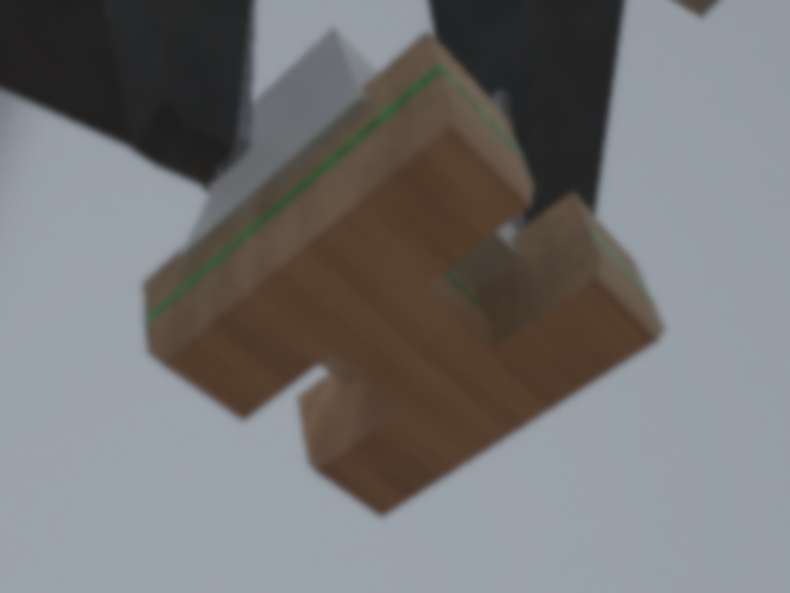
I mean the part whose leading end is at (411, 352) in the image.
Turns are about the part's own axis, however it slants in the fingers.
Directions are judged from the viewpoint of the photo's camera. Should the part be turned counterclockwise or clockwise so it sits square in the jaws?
counterclockwise
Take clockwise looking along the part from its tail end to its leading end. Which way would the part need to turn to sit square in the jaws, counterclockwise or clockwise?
clockwise
